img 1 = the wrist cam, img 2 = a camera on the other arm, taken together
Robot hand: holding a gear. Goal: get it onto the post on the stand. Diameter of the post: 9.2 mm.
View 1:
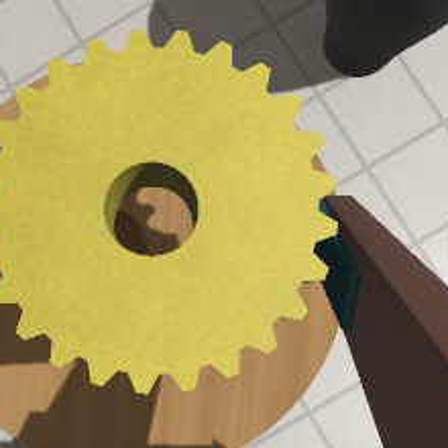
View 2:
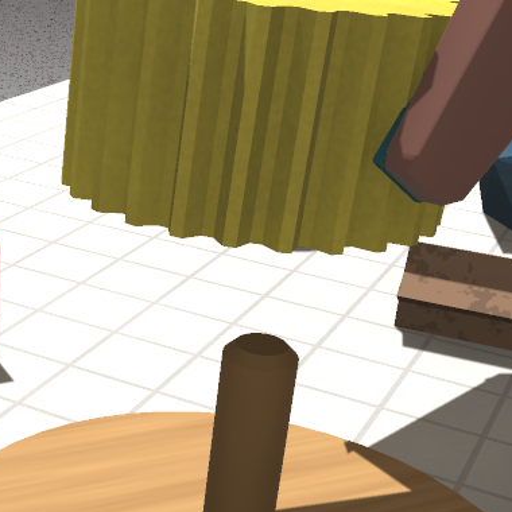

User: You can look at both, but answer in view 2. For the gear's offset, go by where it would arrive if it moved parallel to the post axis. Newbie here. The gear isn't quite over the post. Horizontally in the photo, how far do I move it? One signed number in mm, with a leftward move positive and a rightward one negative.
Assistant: -4.1 mm
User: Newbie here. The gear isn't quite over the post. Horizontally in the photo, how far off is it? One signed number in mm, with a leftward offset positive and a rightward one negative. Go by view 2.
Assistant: +4.1 mm
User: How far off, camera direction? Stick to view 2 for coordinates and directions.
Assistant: 6.0 mm too far from the camera.
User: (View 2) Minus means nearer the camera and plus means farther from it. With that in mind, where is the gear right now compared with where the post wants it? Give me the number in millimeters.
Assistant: +6.0 mm
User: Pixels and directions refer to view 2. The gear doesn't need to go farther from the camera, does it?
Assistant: No, it doesn't.
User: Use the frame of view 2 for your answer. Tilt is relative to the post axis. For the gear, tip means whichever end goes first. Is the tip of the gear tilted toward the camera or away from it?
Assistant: toward
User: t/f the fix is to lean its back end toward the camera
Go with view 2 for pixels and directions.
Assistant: true
